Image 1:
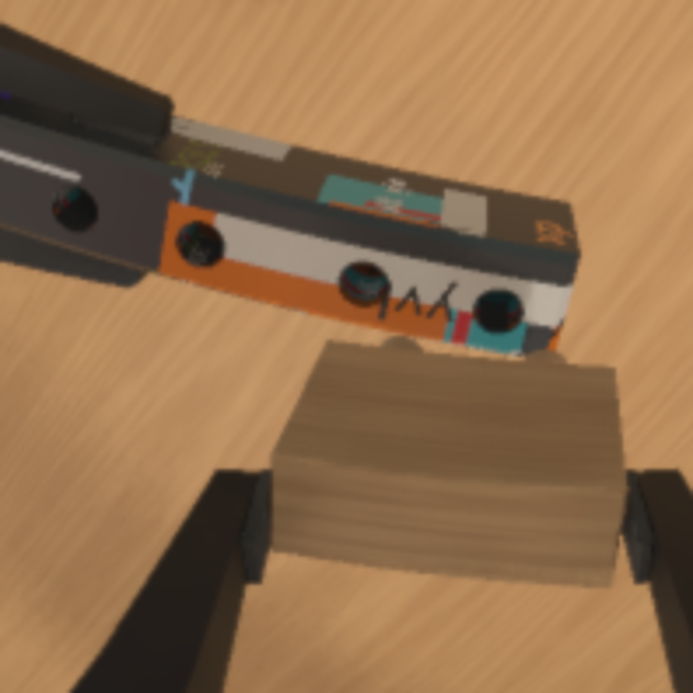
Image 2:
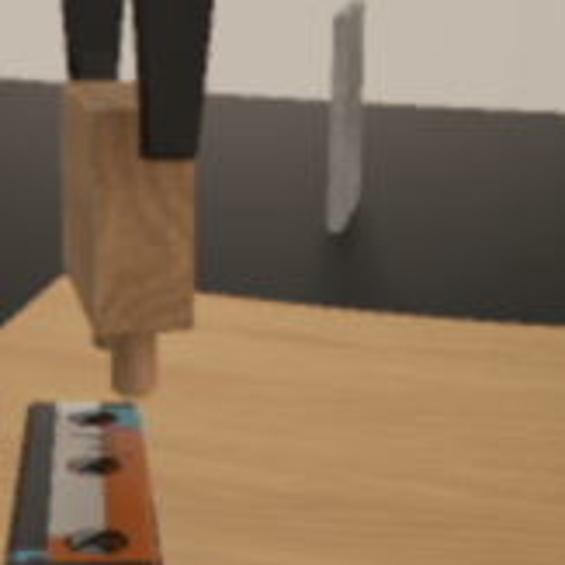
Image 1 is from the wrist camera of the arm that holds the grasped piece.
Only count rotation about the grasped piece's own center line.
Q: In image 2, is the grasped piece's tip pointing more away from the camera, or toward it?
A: Away
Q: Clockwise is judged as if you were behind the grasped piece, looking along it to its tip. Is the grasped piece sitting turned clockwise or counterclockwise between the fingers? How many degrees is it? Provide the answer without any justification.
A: Clockwise, 4°
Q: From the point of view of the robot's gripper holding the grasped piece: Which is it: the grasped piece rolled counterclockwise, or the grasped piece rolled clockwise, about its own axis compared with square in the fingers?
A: Clockwise
